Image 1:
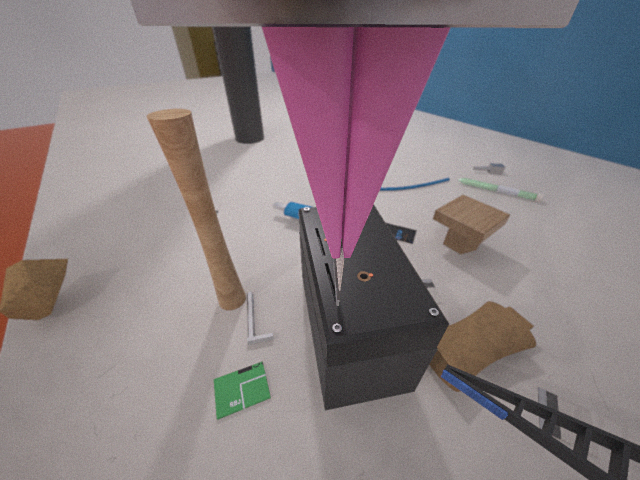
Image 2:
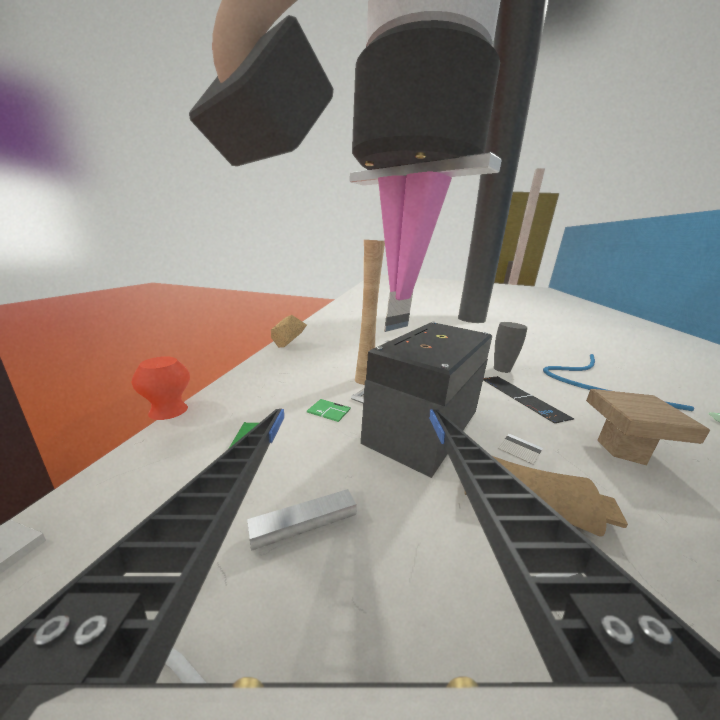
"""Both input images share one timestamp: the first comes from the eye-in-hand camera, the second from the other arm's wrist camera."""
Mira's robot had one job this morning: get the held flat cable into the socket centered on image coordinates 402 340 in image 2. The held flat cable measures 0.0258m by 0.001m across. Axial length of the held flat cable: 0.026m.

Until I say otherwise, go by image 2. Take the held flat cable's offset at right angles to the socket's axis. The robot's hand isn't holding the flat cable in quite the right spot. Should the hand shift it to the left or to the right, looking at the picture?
It should shift it to the right.
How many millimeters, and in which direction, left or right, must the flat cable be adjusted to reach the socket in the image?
5.4 mm, right
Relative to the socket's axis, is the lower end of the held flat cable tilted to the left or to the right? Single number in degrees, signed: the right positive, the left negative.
-2
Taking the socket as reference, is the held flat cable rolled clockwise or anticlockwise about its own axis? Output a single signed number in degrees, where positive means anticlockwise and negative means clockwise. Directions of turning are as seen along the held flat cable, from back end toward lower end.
-9
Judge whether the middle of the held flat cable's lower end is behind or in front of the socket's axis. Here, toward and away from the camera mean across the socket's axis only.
in front
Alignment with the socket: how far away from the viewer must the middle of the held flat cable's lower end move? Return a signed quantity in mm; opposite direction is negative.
+9.9
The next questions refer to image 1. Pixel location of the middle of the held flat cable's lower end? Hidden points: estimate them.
(335, 282)
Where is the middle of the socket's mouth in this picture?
(331, 280)
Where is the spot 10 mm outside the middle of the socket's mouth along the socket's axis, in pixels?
(331, 267)
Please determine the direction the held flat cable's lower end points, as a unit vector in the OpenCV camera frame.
[-0.05, 0.77, 0.63]
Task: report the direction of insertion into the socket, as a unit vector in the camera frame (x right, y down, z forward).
[0.00, 0.77, 0.64]
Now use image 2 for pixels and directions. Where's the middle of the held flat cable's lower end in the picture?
(396, 328)
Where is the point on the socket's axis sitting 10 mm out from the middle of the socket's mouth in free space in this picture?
(404, 327)
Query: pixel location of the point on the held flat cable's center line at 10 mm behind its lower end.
(398, 314)
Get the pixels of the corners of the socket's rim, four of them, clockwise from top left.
(393, 344), (409, 336), (411, 337), (395, 345)
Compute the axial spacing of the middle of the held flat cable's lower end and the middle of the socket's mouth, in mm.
11.2 mm
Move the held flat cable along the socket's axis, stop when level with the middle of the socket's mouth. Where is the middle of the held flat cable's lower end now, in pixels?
(394, 344)
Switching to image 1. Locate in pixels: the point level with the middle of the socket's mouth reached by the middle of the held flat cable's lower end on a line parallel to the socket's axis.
(334, 298)
